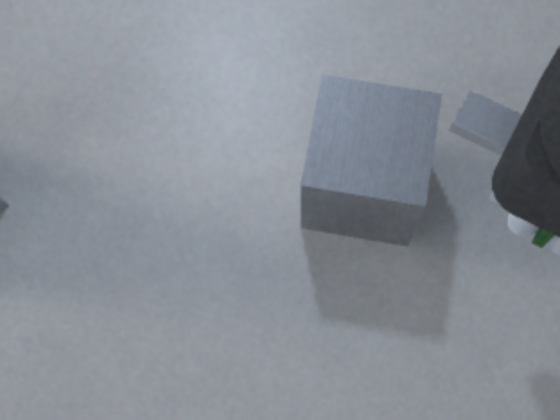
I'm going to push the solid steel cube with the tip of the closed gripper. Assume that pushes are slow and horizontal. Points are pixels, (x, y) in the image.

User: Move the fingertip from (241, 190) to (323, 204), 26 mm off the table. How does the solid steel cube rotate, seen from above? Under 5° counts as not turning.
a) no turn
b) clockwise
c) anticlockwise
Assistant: c
